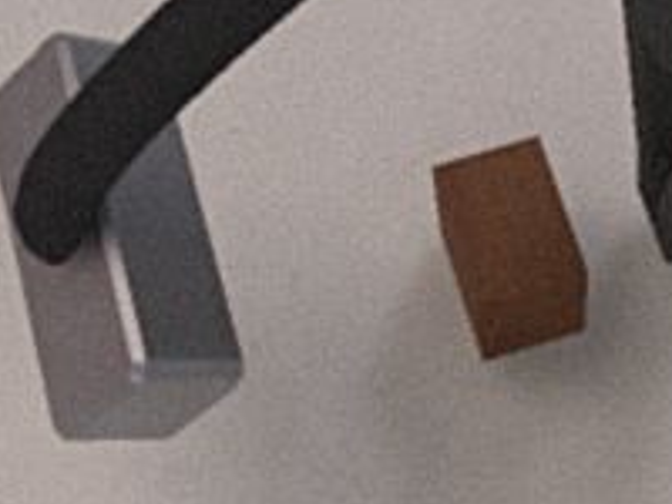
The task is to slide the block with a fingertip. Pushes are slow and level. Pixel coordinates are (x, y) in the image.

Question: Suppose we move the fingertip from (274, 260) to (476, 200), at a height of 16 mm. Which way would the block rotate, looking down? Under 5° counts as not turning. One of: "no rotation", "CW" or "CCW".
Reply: CW
